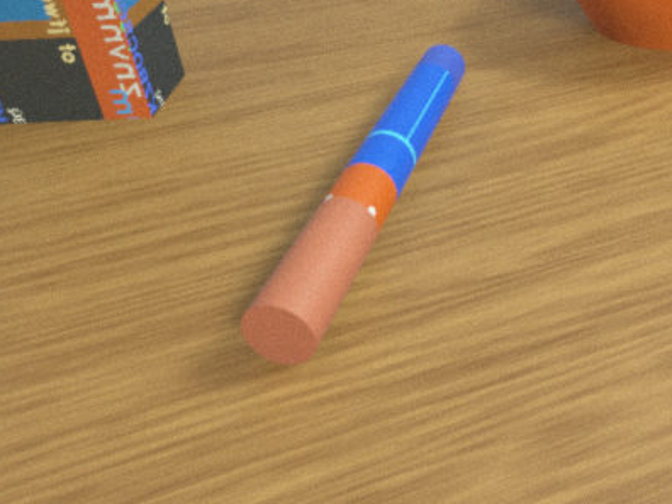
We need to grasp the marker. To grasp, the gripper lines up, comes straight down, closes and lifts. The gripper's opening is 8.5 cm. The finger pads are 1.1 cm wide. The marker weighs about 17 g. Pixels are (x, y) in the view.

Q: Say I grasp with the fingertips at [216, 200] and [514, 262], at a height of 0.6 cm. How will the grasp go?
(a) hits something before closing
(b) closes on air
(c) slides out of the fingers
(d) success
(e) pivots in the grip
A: d
